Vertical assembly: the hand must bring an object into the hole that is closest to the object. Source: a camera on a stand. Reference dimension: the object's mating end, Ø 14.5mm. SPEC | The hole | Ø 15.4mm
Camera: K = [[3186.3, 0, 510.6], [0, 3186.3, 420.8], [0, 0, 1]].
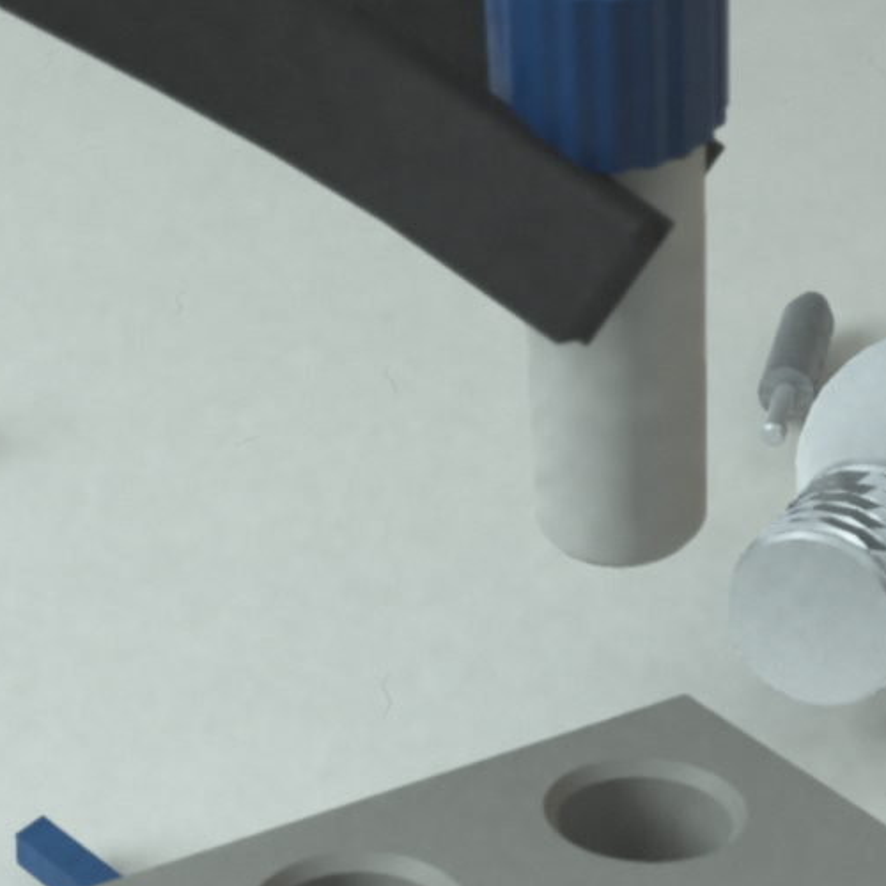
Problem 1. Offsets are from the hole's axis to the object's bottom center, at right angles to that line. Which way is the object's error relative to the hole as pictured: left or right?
Left
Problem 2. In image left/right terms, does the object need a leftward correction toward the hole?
No
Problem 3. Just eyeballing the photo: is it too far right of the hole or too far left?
It's too far left.
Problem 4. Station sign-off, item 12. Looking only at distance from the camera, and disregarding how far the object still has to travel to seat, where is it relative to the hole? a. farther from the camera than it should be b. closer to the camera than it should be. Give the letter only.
a
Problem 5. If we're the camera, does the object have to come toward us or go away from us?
toward us
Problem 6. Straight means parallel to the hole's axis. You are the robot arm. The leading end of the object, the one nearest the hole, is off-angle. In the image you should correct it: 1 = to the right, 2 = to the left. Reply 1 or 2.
2
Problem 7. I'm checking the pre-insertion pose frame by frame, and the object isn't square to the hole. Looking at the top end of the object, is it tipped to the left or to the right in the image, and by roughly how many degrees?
To the left, about 3.0°
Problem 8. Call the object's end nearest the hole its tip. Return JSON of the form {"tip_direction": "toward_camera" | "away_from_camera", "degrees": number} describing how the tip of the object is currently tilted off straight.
{"tip_direction": "away_from_camera", "degrees": 14.6}
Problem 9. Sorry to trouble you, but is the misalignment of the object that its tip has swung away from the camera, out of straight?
Yes
